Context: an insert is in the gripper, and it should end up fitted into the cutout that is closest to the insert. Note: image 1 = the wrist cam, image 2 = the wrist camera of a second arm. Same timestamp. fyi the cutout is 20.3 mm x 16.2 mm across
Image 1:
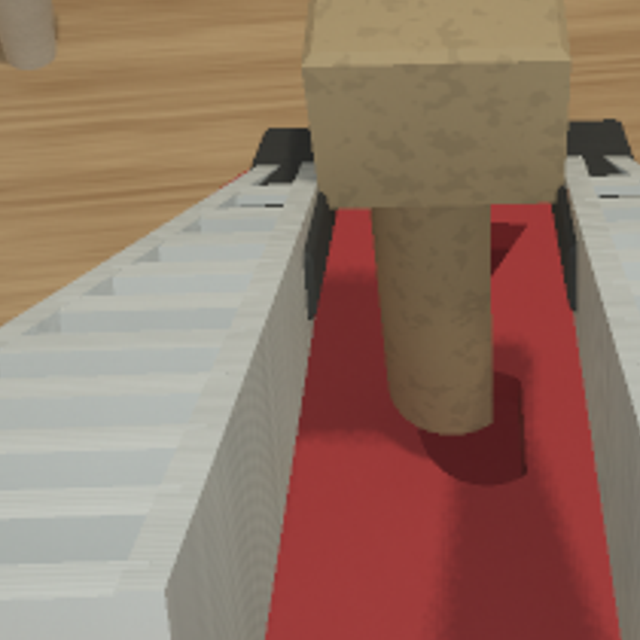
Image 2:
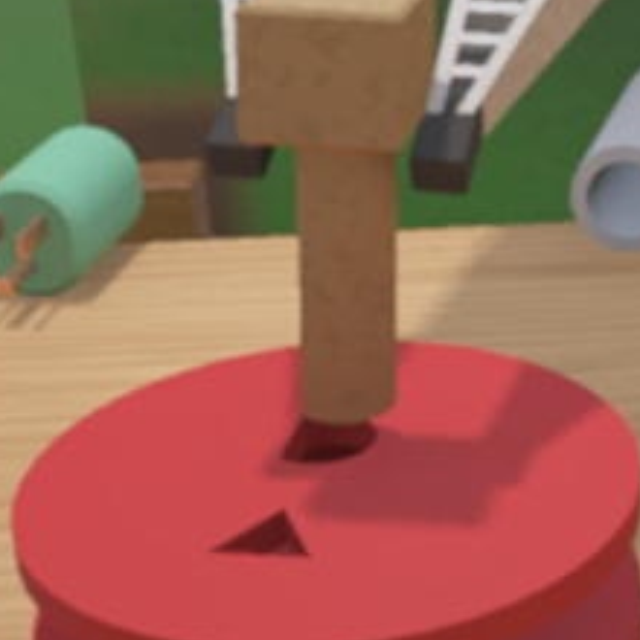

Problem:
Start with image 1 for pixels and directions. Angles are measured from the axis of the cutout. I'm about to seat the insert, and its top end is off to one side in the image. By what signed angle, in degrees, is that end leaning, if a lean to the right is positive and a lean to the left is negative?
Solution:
-4°
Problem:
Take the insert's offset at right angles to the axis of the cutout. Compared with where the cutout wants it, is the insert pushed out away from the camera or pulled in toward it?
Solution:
Pushed out
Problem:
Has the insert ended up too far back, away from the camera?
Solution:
Yes
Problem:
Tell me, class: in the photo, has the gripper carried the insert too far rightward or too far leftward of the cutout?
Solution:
It has carried it too far leftward.
